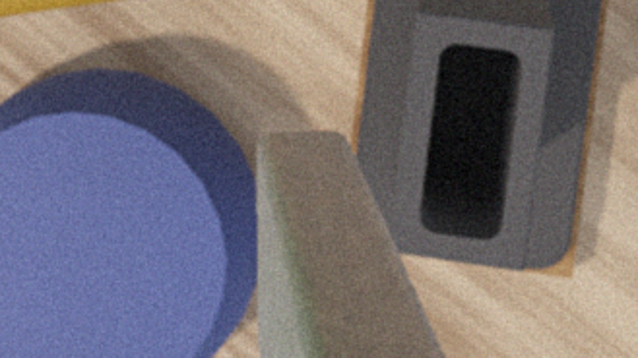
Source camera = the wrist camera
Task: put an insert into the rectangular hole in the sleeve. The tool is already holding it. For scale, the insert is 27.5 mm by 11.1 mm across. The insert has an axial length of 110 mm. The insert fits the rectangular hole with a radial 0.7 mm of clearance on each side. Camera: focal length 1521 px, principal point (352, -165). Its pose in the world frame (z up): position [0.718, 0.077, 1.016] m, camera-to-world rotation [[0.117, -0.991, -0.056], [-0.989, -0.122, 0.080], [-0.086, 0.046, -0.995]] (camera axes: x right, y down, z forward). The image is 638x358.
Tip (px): (303, 243)
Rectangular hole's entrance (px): (470, 142)
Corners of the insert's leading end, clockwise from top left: (257, 132), (349, 129), (349, 353), (257, 357)
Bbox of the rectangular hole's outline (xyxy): [417, 40, 524, 242]
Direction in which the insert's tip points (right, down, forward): [-0.12, -0.06, 0.99]
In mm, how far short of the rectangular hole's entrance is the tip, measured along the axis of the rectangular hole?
Unclear when looking along the axis: roughly 26 to 50 mm. A side view would settle it.
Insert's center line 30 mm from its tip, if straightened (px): (268, 337)
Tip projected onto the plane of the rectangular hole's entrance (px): (339, 149)
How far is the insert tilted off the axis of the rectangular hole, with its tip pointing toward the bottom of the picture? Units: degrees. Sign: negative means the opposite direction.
-1
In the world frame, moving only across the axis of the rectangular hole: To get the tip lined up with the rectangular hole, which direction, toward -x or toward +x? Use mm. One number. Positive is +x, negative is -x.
3.9
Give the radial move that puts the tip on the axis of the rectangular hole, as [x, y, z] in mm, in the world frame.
[3.9, -19.3, 0.0]
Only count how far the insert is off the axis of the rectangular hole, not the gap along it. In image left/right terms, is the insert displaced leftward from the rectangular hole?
Yes
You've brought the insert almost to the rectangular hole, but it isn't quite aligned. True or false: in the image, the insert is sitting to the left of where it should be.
True
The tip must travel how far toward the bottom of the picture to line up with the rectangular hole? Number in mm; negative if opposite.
-1.6
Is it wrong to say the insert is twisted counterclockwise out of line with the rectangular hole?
No
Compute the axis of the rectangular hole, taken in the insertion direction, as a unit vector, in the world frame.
[0.00, 0.00, -1.00]
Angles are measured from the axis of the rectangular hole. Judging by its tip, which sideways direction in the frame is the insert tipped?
Left
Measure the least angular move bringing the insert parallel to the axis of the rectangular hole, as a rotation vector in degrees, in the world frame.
[-12, 0, 0]
